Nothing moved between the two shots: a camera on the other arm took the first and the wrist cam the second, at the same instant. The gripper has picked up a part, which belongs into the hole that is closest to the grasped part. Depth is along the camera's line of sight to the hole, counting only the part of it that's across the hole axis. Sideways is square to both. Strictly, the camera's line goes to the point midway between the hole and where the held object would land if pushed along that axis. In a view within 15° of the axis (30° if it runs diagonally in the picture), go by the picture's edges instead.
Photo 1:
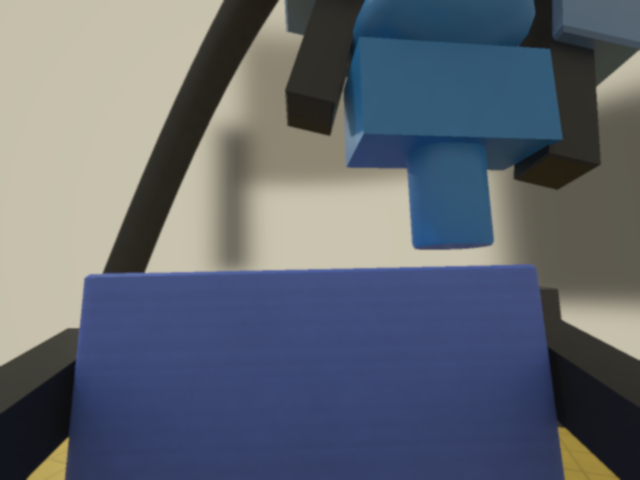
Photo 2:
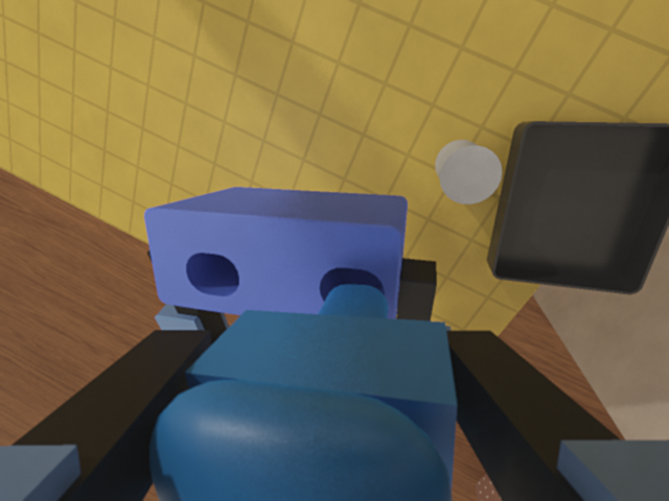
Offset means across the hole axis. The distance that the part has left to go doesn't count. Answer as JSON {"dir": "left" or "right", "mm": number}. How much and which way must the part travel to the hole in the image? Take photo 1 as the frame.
{"dir": "left", "mm": 3.3}
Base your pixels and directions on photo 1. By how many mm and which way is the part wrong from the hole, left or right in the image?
3.3 mm right
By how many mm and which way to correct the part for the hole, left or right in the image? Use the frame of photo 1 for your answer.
3.3 mm left
